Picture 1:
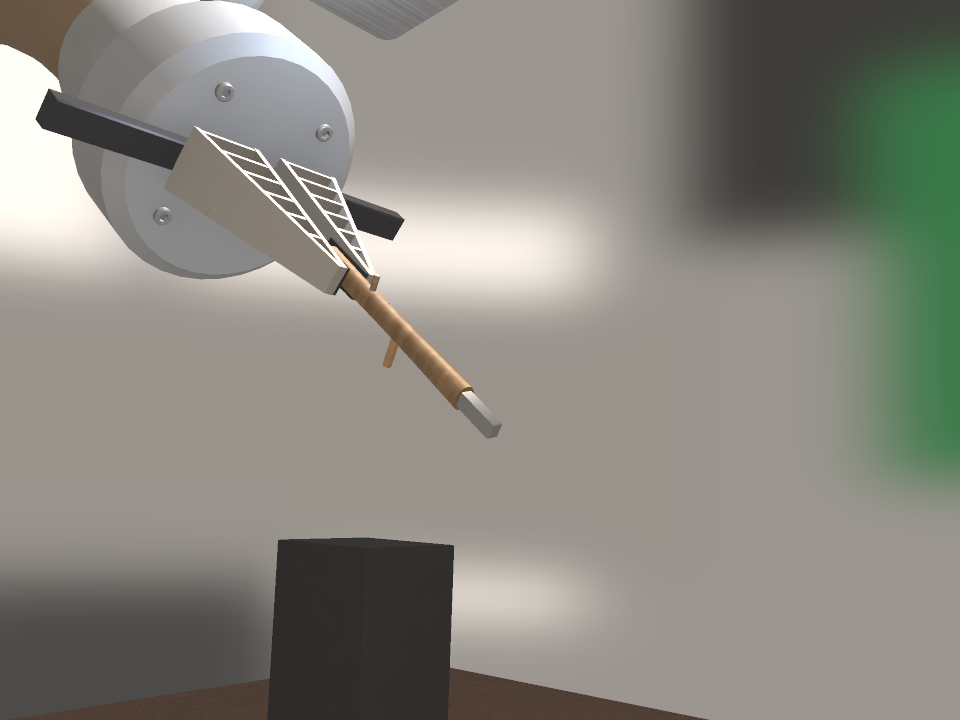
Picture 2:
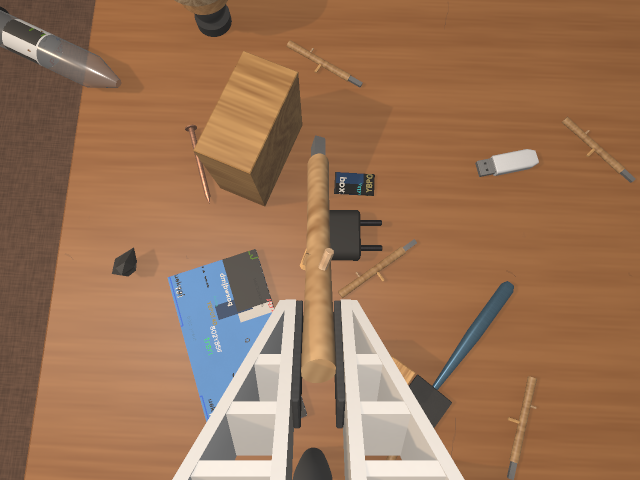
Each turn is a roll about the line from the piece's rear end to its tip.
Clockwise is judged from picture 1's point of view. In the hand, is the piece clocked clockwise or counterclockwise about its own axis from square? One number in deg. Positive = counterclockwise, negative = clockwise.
17
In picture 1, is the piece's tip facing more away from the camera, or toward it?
Toward
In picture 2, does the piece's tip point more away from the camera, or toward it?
Away
